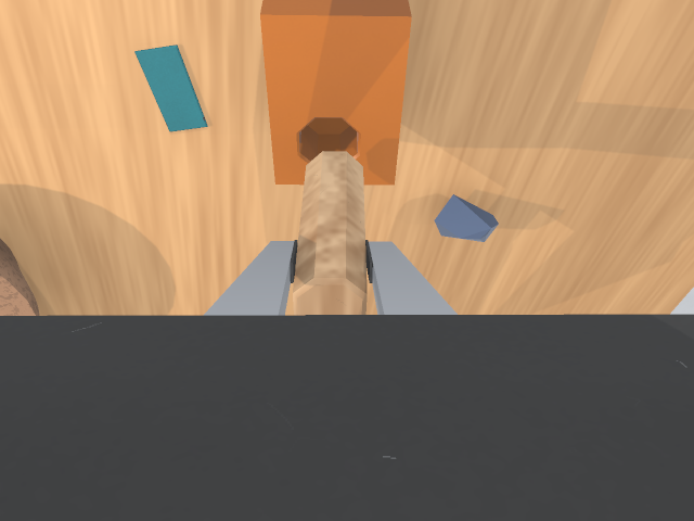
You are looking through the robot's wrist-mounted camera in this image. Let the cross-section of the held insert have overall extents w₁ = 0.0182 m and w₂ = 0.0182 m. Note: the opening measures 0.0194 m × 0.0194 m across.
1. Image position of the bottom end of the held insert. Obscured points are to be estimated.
[334, 174]
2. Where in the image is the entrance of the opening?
[328, 144]
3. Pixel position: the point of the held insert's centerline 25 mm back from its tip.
[332, 221]
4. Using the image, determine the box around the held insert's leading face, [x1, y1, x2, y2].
[310, 152, 359, 194]
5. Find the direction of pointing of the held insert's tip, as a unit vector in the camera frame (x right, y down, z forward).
[0.00, -0.66, 0.75]
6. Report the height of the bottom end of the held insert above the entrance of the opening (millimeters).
10.0 mm
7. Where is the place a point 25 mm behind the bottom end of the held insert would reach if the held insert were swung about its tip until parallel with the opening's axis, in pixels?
[334, 227]
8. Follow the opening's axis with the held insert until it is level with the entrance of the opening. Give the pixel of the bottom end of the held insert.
[334, 155]
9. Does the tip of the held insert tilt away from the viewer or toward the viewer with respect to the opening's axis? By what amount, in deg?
away, 5 deg
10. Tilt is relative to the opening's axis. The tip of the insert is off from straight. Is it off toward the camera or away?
away
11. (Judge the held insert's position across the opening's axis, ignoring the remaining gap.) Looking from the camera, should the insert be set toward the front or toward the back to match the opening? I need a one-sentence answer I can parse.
It should be set toward the front.
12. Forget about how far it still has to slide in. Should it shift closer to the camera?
Yes
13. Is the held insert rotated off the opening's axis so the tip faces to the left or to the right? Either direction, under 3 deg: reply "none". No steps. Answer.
none
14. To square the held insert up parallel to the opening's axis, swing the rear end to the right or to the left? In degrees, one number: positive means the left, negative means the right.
-1
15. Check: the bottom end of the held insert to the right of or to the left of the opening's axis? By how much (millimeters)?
right, 1.9 mm
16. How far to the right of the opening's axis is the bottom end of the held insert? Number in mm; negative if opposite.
1.9
